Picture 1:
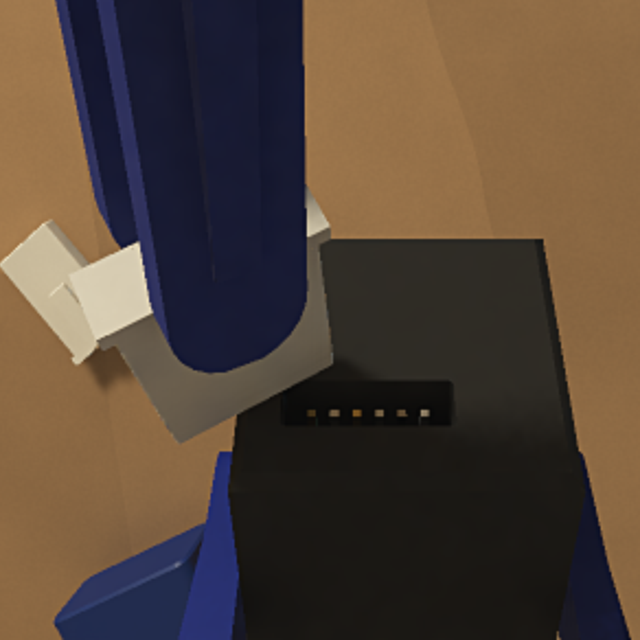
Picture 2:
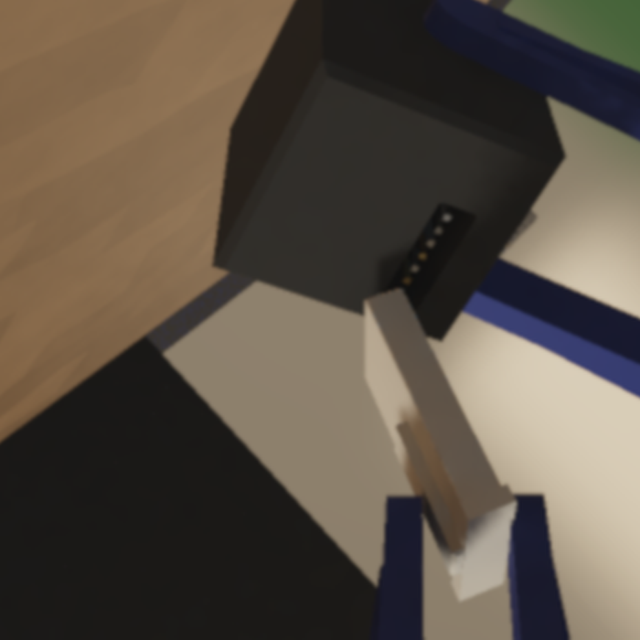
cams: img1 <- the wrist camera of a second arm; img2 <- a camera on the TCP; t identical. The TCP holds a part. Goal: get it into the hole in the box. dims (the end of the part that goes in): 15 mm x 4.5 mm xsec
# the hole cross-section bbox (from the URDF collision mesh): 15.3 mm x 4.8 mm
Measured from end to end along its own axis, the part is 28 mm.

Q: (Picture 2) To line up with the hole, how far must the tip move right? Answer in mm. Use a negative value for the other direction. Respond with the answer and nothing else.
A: 5.9

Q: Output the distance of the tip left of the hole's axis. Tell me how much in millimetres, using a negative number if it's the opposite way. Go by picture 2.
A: 5.9

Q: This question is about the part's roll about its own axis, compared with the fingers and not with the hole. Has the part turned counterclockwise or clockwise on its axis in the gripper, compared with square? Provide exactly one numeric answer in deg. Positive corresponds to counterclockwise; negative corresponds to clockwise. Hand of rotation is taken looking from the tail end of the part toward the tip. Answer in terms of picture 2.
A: -3

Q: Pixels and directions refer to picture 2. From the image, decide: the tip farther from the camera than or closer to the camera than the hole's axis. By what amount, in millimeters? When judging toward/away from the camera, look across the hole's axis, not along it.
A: 8.7 mm farther

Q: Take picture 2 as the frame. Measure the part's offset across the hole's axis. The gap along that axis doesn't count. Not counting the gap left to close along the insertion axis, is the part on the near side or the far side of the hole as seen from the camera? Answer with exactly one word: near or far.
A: far

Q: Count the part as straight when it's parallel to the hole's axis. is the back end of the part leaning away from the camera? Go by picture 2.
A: yes

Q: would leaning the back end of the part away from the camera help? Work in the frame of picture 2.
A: no

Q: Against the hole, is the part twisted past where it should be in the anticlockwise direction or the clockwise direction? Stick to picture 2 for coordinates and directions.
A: anticlockwise

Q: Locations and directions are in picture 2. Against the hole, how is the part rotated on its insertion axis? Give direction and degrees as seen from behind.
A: Anticlockwise 28°

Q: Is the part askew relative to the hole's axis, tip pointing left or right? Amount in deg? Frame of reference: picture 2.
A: 18° left

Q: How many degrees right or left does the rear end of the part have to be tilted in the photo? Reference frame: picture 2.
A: 18° left.
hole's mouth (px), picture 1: [368, 402]
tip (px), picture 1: [247, 381]
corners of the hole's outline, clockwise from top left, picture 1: [282, 380], [453, 380], [457, 425], [278, 425]
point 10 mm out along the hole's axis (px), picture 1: [367, 326]
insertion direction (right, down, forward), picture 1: [0.00, 0.80, 0.60]
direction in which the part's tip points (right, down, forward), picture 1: [0.01, 0.53, 0.85]
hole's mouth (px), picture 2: [427, 258]
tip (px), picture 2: [382, 333]
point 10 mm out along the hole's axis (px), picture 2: [435, 318]
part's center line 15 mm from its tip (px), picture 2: [433, 440]
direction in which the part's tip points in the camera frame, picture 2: [-0.40, -0.61, 0.68]
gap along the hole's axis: 2.0 mm
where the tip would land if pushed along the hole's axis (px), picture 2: [381, 321]
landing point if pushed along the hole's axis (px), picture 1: [248, 396]
